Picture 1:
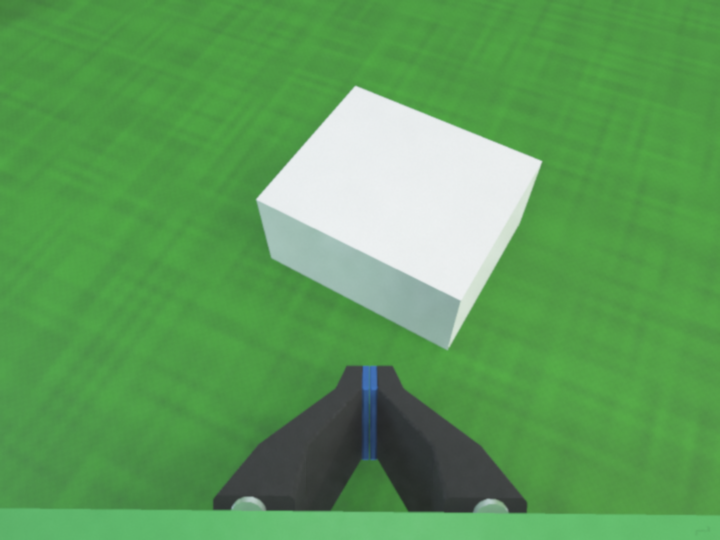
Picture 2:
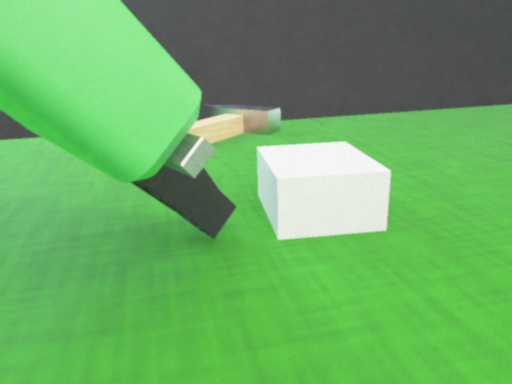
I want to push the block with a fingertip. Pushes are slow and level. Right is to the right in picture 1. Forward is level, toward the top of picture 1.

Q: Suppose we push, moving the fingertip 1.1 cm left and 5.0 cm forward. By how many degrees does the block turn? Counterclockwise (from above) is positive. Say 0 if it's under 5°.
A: -24

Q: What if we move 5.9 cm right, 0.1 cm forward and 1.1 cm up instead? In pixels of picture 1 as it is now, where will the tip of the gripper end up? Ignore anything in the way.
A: (611, 377)
